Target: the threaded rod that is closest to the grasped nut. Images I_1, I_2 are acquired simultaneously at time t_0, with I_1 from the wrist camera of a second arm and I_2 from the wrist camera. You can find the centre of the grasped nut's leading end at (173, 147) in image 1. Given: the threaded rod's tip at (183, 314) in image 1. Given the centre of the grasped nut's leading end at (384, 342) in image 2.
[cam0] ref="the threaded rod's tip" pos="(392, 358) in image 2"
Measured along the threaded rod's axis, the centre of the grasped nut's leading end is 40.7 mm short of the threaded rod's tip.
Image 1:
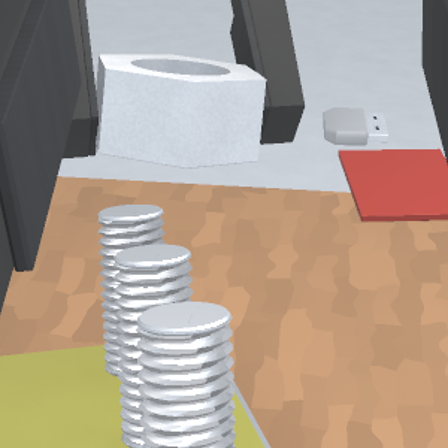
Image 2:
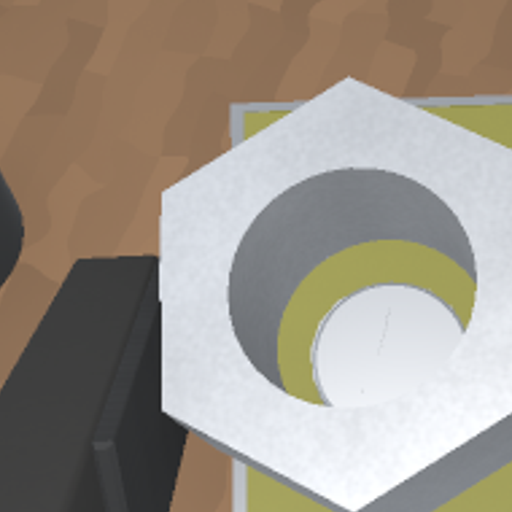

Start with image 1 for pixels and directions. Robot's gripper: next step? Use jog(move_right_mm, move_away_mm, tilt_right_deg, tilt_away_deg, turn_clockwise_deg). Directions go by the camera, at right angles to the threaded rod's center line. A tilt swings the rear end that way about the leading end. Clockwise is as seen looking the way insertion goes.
jog(0.9, -6.0, -7, 4, 0)
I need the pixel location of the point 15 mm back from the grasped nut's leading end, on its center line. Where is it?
(178, 88)
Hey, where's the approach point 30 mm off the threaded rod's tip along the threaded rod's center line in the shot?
(179, 194)
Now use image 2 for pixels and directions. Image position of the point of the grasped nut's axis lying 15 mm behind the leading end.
(360, 301)
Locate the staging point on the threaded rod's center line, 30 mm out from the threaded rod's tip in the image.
(384, 311)
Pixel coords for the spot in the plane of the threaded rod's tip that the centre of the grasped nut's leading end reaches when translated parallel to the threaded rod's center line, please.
(394, 400)
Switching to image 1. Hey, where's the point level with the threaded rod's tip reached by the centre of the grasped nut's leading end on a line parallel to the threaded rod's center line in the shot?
(179, 307)
